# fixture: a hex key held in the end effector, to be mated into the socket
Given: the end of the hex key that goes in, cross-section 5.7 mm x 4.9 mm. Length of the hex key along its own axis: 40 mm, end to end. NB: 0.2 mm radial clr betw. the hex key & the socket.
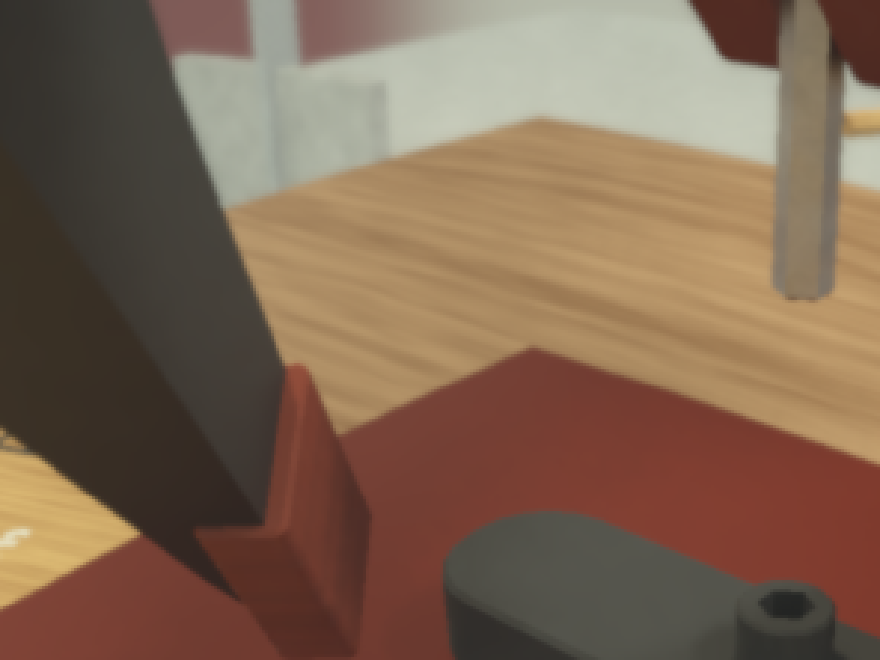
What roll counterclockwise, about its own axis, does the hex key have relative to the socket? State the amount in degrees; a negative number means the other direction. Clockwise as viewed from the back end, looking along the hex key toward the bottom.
0

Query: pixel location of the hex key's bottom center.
[802, 292]

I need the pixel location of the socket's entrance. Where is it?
[786, 604]

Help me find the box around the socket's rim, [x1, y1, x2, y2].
[758, 589, 814, 619]

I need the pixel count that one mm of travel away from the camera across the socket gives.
5.3

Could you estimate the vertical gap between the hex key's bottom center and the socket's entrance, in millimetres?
34.0

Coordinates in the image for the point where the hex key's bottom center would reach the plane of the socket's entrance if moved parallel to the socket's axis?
[786, 604]
